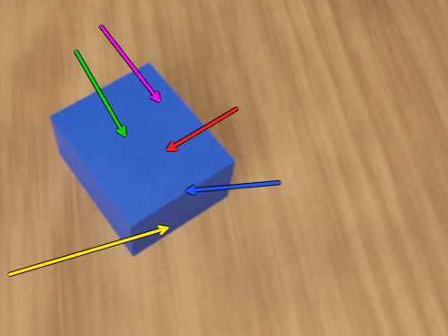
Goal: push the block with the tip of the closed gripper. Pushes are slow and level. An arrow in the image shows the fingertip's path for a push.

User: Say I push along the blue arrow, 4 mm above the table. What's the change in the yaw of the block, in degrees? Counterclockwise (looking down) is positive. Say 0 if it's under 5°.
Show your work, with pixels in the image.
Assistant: The push goes from (279, 182) to (187, 190).
In the image, it goes mostly left.
The center of mass is at (141, 157). Projected to the push's height, it's at (141, 169).
The push's line passes below the center of mass.
Pushing left, below the center of mass, turns it clockwise.
Answer: -14
